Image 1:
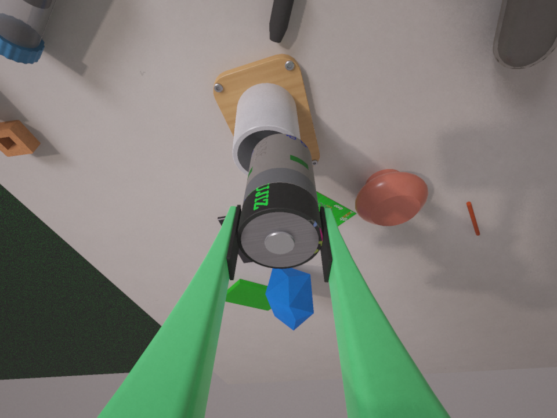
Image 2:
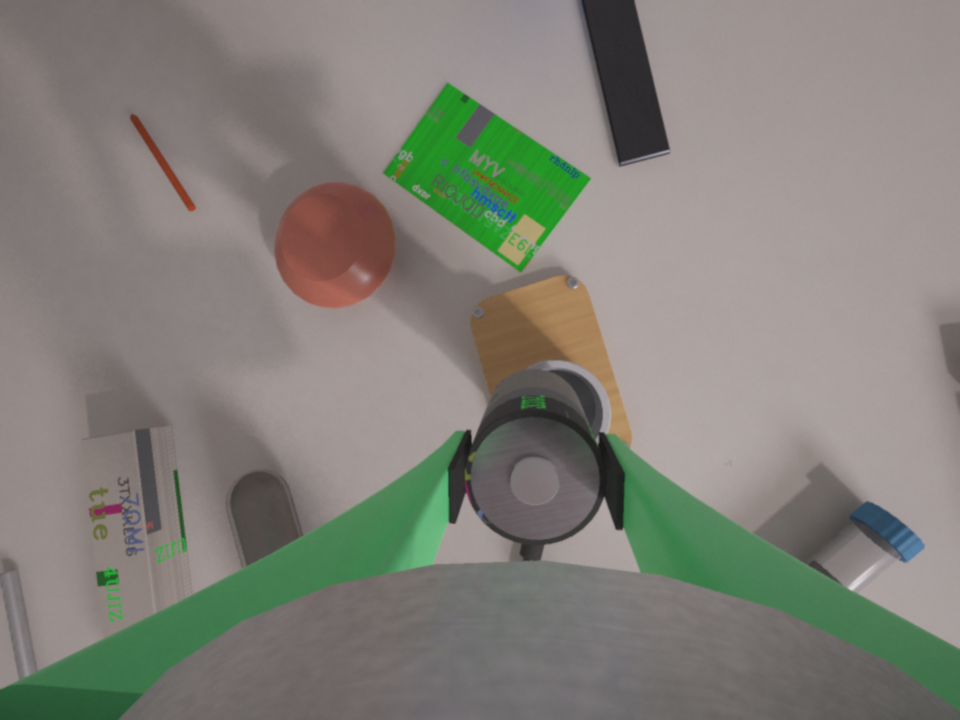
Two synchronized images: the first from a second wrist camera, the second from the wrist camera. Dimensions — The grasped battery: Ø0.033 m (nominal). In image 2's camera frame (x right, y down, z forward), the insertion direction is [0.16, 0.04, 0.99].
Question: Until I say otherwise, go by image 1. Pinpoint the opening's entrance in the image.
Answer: (267, 155)
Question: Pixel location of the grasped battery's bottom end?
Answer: (281, 161)
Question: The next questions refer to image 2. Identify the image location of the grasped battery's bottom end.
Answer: (533, 414)
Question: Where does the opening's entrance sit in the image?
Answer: (555, 413)
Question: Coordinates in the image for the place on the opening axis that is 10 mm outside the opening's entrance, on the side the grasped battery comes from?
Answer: (555, 415)
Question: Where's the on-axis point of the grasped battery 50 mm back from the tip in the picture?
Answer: (534, 463)
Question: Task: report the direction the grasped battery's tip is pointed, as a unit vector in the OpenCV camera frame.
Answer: [0.11, -0.14, 0.98]
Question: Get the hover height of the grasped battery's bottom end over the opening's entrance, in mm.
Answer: 6 mm
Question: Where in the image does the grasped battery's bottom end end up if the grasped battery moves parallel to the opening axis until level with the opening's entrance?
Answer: (534, 413)
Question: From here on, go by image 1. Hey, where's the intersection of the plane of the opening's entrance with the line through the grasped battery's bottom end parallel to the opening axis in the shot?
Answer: (280, 155)
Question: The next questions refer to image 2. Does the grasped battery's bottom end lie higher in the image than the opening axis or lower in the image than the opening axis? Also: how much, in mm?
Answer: 0 mm
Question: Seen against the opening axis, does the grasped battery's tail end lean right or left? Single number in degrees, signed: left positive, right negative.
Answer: -3
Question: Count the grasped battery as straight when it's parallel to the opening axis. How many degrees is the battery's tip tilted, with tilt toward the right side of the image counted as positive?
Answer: -3°
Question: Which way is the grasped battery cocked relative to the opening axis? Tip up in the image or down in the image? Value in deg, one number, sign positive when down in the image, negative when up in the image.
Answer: -10
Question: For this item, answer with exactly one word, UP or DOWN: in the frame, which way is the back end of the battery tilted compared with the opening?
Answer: DOWN
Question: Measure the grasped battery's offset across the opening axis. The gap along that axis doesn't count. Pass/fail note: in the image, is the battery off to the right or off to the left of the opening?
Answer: Off to the left
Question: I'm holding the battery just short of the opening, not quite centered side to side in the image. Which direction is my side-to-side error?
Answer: Leftward.
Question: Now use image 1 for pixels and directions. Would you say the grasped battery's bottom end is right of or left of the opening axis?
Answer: Right
